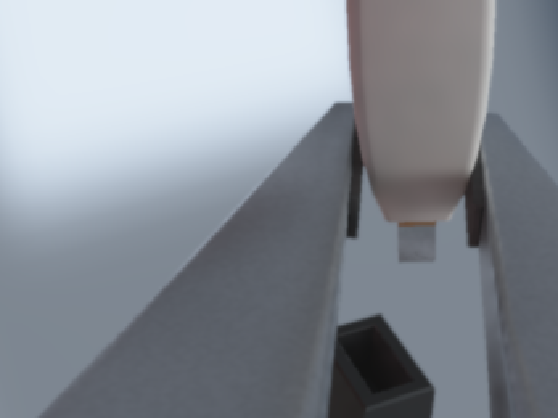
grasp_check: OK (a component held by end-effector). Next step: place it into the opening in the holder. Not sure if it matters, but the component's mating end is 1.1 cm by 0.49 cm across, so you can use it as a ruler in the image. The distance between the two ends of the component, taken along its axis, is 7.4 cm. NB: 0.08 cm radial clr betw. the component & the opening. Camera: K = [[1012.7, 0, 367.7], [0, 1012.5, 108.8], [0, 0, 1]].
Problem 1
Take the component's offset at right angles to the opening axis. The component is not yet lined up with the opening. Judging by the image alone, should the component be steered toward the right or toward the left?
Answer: Toward the left
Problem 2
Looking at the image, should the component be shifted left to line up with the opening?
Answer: Yes
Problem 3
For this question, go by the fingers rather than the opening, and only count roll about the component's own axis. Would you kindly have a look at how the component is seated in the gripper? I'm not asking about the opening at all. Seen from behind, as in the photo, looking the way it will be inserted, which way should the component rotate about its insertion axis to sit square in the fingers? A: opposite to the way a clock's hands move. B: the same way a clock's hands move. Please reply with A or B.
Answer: B
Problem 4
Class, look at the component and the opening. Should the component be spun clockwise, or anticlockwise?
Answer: anticlockwise
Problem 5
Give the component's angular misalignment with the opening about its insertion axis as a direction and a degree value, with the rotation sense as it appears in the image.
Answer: clockwise 26 deg
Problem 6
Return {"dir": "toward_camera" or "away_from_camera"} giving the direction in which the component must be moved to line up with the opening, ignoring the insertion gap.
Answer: {"dir": "toward_camera"}
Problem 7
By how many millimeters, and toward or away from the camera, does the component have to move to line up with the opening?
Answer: 2 mm toward the camera.
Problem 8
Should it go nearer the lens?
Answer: Yes
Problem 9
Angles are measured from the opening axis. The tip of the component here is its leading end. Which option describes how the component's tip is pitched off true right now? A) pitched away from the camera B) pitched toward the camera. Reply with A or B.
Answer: A
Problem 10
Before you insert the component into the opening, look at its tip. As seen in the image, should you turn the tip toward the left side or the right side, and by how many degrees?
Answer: The left side, 4 degrees
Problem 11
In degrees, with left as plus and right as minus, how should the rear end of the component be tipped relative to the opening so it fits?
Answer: -4°
